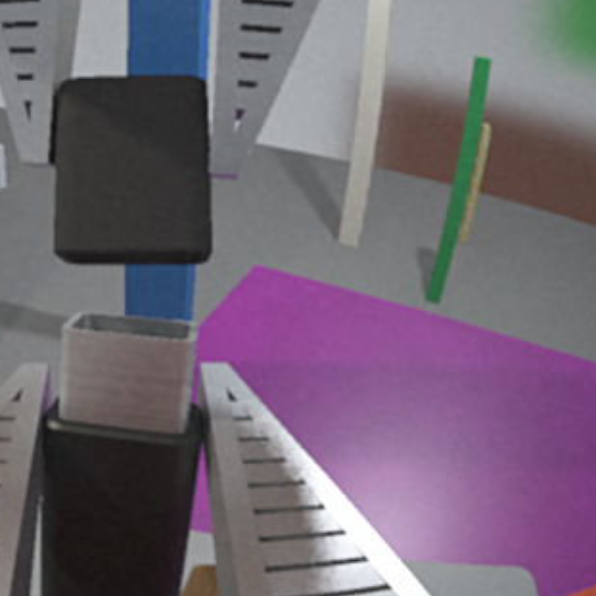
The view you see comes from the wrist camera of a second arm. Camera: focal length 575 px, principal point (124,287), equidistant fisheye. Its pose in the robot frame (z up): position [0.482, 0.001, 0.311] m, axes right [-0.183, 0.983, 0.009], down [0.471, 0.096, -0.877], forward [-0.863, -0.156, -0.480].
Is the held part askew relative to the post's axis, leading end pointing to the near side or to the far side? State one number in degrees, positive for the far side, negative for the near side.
-16
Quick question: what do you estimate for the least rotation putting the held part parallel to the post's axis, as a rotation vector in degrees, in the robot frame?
[-6, 15, -2]
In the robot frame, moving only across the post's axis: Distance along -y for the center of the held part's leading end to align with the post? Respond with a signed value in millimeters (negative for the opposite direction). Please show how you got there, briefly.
Move right ≈ 0.5 mm, along [-0.14, 0.99, -0.05]
Move to the far side ≈ -4.6 mm, along [-0.94, -0.14, -0.32]
y: 0.5 × 0.99 + -4.6 × -0.14 = 1.1 mm
Answer: -1.1
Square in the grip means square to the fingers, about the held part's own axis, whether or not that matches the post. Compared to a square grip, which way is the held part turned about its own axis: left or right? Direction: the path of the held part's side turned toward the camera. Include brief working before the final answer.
Across its leading end, its midline runs from (58,259) to (210,258)
Square in the fingers, that would run from (60,260) to (210,257)
So it's rolled about 6° right
Answer: right
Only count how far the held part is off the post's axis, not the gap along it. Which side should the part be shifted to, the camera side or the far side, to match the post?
The camera side, 4.6 mm.
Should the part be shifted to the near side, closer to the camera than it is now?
Yes
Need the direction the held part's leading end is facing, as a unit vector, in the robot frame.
[0.55, 0.10, -0.83]
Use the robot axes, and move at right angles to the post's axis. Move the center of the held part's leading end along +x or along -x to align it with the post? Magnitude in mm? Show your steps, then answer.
Move right ≈ 0.5 mm, along [-0.14, 0.99, -0.05]
Move to the far side ≈ -4.6 mm, along [-0.94, -0.14, -0.32]
x: 0.5 × -0.14 + -4.6 × -0.94 = 4.3 mm
Answer: 4.3 mm +x
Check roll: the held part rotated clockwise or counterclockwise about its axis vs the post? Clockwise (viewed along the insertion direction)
counterclockwise
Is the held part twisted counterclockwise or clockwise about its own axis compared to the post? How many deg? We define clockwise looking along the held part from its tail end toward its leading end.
5° counterclockwise
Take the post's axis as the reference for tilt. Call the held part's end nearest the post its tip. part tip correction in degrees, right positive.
-4
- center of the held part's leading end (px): (134,258)
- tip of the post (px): (132,325)
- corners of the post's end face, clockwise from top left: (59,328), (79,310), (198,323), (195,342)
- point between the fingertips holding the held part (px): (130,169)
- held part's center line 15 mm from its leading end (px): (134,159)
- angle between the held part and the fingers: 12°
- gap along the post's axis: 8.8 mm
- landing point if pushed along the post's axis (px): (129,317)
